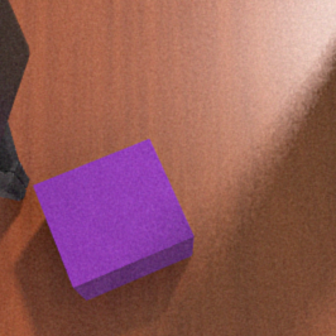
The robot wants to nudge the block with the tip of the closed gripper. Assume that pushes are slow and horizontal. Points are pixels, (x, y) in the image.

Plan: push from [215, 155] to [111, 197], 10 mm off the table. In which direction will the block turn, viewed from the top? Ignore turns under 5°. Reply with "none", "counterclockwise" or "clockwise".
counterclockwise

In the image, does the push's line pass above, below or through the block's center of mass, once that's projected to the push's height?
Above it

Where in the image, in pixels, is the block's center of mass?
[116, 222]

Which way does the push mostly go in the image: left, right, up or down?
left
